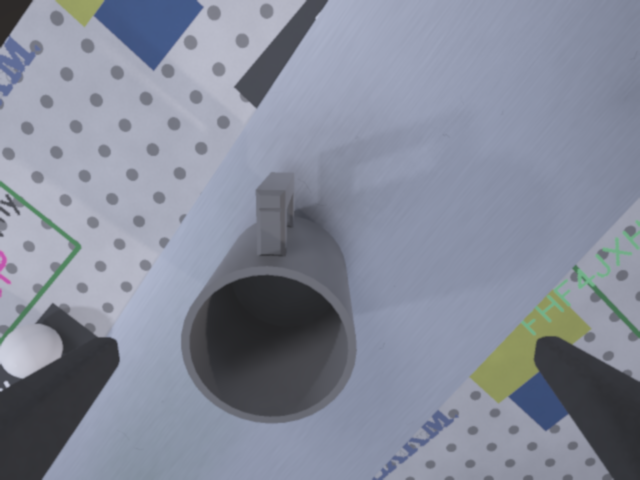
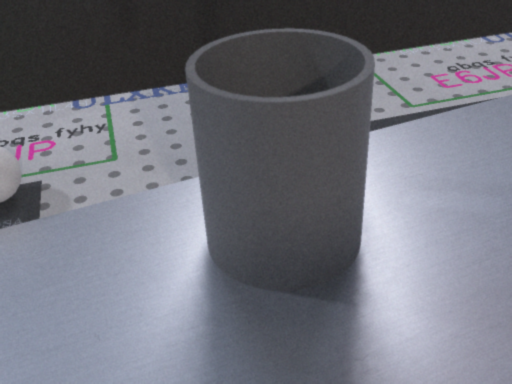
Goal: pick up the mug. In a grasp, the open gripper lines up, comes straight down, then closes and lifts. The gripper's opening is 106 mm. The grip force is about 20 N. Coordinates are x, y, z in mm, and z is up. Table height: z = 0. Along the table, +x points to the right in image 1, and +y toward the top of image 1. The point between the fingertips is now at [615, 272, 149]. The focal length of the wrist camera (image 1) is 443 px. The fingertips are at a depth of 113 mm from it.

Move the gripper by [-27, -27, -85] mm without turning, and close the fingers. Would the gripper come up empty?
No
